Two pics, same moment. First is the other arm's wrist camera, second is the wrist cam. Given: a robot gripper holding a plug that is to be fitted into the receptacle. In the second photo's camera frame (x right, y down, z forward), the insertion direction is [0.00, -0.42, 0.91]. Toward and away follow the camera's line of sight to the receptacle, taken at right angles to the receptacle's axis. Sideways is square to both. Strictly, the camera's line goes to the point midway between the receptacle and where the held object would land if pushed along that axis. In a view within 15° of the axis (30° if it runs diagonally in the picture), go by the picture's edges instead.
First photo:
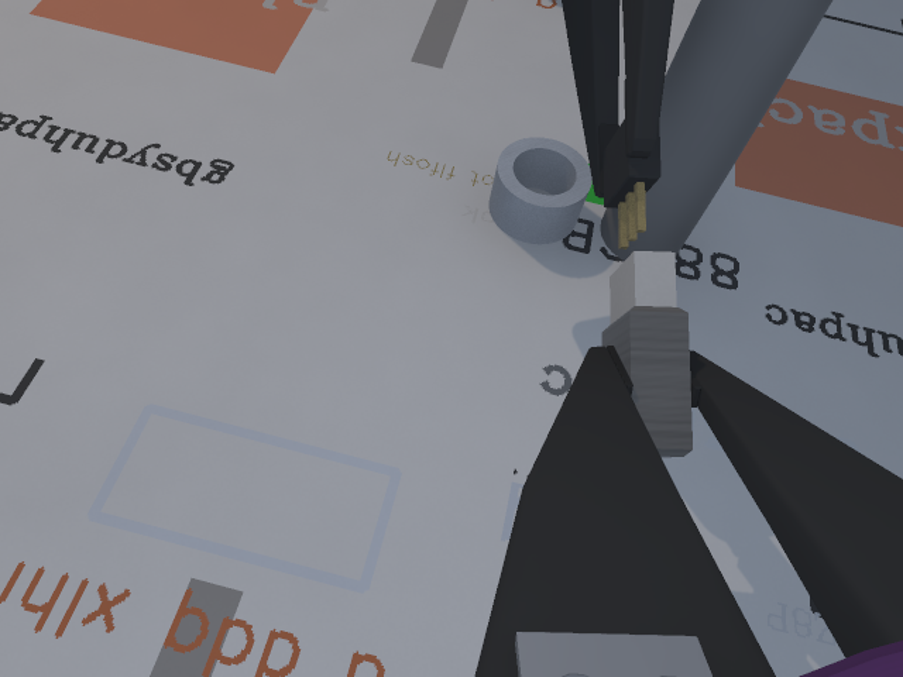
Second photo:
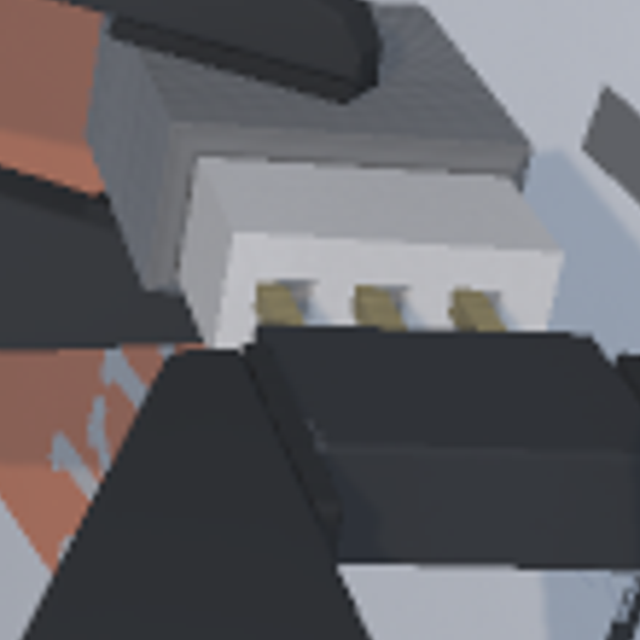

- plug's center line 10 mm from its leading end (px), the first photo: (630, 191)
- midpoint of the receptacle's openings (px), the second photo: (386, 306)

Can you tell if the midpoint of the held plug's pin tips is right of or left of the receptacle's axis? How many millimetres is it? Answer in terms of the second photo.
1 mm left

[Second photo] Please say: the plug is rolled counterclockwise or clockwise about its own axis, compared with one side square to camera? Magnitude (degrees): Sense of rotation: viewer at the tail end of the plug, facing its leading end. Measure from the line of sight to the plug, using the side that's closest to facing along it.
32.9° clockwise
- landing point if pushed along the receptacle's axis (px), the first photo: (632, 261)
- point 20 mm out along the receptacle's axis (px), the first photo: (638, 170)

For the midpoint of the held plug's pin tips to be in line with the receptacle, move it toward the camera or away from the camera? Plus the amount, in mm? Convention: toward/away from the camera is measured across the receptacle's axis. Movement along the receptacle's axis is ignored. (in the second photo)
3 mm away

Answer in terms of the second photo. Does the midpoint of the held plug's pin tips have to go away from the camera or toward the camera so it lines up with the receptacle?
away
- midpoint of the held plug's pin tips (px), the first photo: (631, 240)
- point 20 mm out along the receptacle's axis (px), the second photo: (489, 488)

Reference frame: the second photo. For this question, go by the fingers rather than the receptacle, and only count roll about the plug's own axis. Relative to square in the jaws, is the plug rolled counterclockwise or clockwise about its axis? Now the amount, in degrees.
0.0°
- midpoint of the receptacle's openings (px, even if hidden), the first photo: (640, 265)
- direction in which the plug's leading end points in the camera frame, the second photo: [0.00, -0.42, 0.91]
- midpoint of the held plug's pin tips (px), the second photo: (367, 299)
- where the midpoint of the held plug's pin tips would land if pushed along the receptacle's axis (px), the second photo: (348, 265)
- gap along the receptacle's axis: 4 mm
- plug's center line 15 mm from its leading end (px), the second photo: (441, 434)

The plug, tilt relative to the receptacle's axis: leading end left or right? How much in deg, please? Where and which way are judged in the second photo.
0.2° right

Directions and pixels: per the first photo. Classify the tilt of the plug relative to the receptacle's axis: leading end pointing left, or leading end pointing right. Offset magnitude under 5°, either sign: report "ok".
ok
